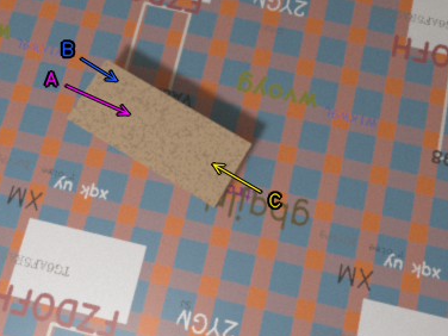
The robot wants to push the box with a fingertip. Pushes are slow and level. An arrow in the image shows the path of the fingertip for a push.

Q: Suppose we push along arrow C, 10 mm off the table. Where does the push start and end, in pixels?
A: From (260, 191) to (213, 164)

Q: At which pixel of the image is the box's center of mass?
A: (161, 133)

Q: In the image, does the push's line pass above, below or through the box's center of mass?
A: Through it

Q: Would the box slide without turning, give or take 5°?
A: Yes
